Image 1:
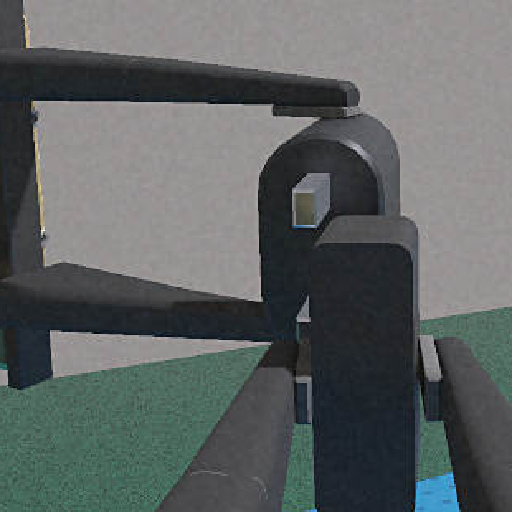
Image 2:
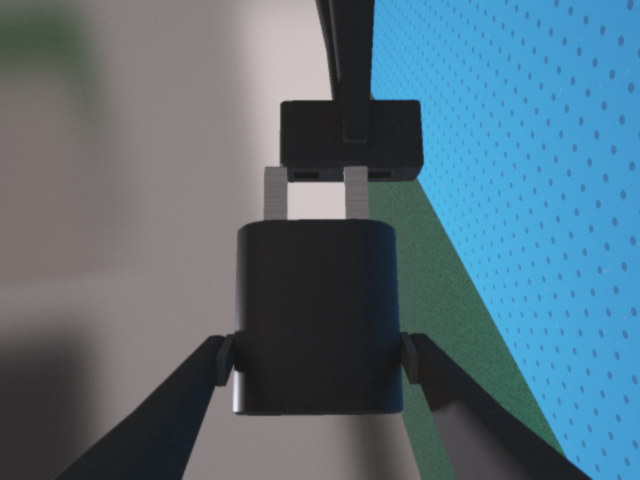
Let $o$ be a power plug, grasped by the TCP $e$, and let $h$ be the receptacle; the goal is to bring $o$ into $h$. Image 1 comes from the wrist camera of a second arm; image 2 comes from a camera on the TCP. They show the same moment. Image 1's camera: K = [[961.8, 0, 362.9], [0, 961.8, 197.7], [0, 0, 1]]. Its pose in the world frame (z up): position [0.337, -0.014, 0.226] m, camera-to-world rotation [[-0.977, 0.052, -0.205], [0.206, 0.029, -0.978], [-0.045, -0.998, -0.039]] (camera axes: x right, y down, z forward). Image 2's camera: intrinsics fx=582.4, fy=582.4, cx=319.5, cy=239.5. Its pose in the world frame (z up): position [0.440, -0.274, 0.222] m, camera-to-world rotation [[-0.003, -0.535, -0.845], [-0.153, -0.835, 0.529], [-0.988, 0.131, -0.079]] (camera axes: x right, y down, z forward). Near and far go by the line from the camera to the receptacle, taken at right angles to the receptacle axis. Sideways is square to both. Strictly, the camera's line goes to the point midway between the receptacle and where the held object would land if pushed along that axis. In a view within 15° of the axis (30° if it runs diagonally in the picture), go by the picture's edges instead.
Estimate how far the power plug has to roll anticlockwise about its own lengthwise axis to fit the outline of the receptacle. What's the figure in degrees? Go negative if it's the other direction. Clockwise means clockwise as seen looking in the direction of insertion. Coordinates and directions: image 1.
0
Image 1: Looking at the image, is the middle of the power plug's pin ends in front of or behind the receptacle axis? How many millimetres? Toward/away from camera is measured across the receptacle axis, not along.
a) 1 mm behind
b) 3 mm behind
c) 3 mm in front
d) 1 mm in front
c
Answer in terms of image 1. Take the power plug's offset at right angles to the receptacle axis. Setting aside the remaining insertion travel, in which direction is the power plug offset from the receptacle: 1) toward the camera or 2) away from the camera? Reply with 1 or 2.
1
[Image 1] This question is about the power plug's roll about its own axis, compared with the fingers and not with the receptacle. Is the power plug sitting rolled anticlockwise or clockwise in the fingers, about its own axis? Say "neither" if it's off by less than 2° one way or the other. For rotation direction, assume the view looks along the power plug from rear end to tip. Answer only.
neither
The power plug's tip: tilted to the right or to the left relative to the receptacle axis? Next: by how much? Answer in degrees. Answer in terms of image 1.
0°
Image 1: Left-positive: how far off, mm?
14 mm
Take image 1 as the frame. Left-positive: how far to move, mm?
-14 mm
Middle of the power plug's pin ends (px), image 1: (306, 273)
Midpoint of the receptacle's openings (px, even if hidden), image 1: (372, 326)
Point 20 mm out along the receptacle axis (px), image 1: (382, 292)
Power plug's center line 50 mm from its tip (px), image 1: (341, 215)
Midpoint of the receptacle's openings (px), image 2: (343, 175)
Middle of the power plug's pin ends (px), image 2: (315, 168)
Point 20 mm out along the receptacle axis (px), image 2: (344, 240)
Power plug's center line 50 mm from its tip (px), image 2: (317, 350)
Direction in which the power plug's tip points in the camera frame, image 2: [-0.01, -0.97, 0.25]
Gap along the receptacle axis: 2 mm
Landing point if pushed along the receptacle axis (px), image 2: (315, 161)
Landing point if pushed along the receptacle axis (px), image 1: (304, 277)
